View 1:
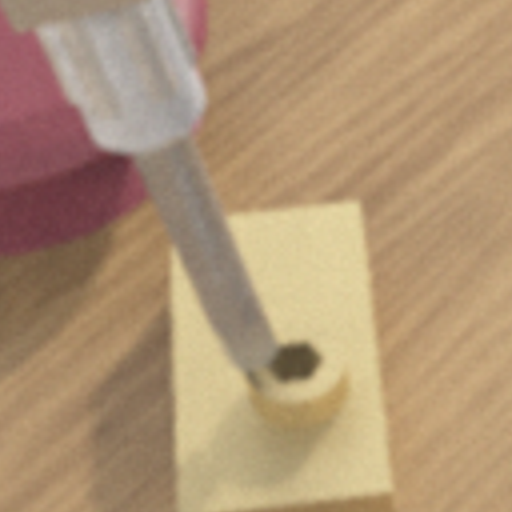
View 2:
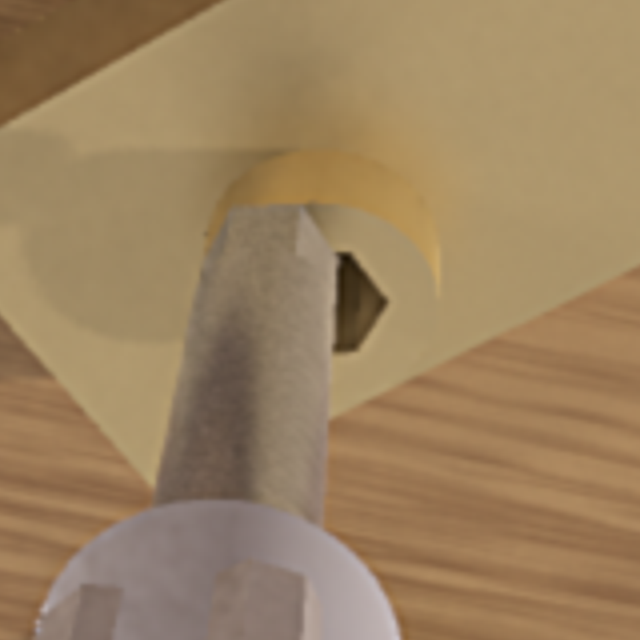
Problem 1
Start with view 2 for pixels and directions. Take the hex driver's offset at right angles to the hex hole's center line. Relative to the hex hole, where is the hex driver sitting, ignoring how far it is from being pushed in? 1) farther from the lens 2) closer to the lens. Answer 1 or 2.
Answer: 2
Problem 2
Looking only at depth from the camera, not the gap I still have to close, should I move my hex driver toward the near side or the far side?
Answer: Toward the far side.
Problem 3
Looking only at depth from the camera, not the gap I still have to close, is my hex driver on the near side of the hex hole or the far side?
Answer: It's on the near side.
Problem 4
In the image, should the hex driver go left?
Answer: No
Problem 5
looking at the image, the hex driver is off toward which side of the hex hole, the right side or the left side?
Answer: the left side
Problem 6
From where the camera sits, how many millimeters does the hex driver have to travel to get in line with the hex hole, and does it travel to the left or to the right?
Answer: 4 mm, to the right
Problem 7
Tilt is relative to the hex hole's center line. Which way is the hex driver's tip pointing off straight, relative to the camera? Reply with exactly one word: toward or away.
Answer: away
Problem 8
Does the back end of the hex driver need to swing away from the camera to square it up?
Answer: Yes
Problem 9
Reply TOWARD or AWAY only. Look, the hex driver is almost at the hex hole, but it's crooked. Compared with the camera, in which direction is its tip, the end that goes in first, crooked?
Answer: AWAY
